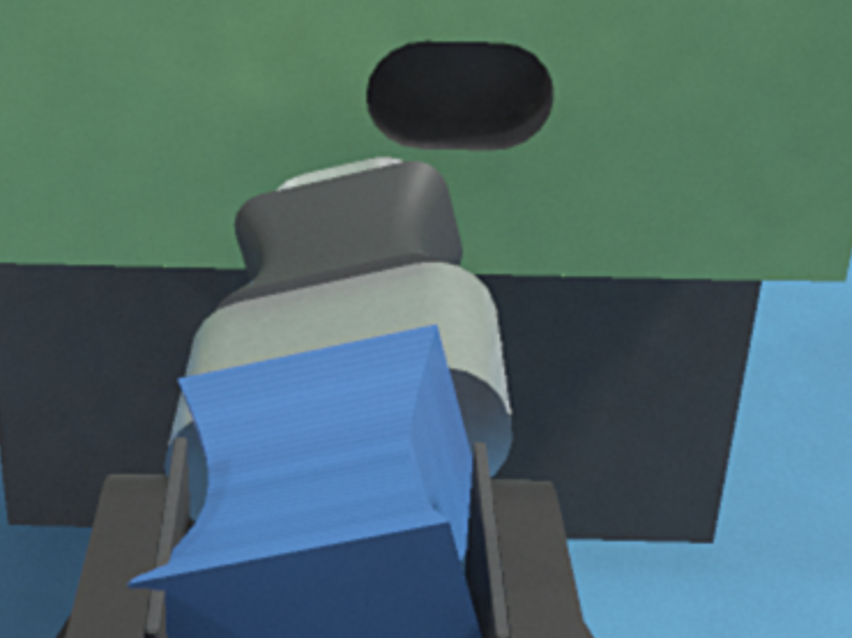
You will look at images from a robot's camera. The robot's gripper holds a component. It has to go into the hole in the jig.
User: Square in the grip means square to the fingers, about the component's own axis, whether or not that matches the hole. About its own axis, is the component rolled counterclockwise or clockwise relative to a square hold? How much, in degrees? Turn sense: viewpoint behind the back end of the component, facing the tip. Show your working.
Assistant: Across its tip, its midline runs from (273, 226) to (428, 191)
Square in the fingers, that would run from (270, 207) to (430, 211)
So it's rolled about 15° counterclockwise
Answer: 15° counterclockwise
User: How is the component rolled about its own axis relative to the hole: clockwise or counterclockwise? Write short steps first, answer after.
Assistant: Across its tip, its midline runs from (273, 226) to (428, 191)
Matched to the hole, that would run from (270, 206) to (430, 211)
So it's rolled about 15° counterclockwise
Answer: Counterclockwise
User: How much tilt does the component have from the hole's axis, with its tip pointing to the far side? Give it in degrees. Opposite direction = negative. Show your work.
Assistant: Tip at (350, 209)
50 mm back along its center line: (334, 489)
If it were straight, that would be at (341, 543)
The difference has a component of 51.8 px to the near side
At about 10.57 px/mm, that's 51.8 / 10.57 = 4.9 mm
Its back end leans asin(4.9 / 50) = 6° that way, so its tip points to the far side
Answer: 6
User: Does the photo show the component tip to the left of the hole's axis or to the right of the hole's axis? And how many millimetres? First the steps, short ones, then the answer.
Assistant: Tip at (350, 209), hole at (459, 96)
Gap along the axis ≈ 11.3 mm
Pushed straight in, it lands at (351, 157)
Its miss has a component of 110.4 px left
Scale that way ≈ 9.36 px/mm
Offset = 110.4 / 9.36 = 11.8 mm
Answer: 11.8 mm left
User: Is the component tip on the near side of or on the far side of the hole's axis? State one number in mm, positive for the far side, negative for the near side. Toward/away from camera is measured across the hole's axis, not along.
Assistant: 6.7
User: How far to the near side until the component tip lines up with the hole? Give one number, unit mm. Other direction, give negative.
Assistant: 6.7
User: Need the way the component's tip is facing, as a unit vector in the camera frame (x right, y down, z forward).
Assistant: [0.04, -0.42, 0.91]
